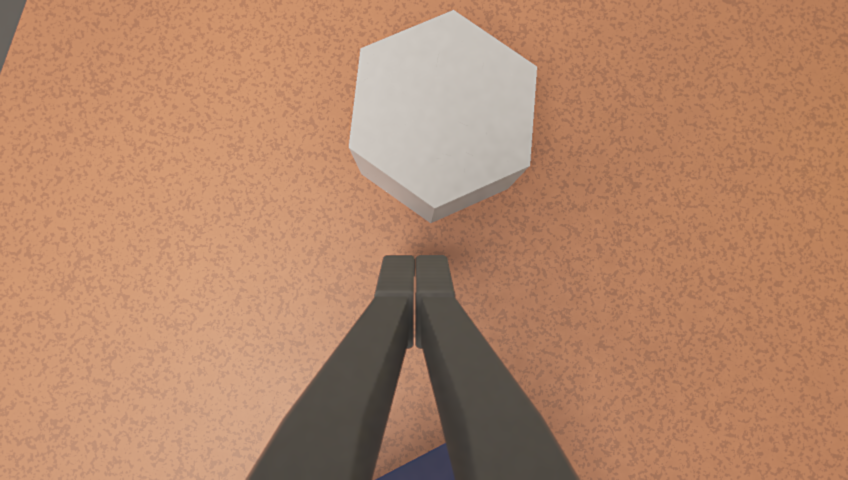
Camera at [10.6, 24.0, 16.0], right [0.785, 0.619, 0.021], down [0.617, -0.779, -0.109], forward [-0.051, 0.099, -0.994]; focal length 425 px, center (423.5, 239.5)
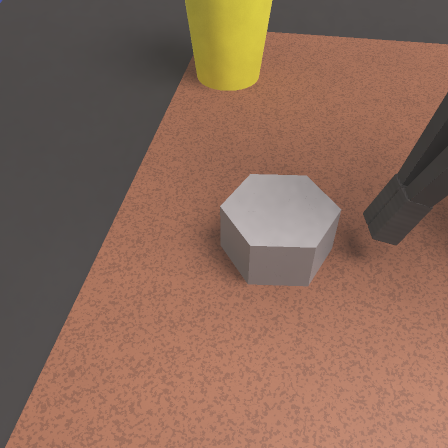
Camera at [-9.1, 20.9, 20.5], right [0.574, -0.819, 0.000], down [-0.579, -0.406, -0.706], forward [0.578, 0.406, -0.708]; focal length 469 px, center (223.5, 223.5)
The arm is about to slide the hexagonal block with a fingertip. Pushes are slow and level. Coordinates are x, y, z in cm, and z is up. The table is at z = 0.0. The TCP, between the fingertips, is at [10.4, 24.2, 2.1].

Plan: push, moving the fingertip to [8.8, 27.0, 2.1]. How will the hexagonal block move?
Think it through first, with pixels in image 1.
The push goes from [415, 278] to [430, 182].
In image 1, it goes mostly up.
The center of mass is at [441, 125]. Projected to the push's height, it's at [442, 119].
The push's line passes through the center of mass.
Pushing up, through the center of mass, slides it with almost no turn.
Answer: It slides along with almost no turn.

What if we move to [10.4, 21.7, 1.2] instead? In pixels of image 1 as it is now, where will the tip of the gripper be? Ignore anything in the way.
[369, 336]

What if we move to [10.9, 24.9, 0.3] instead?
[436, 273]
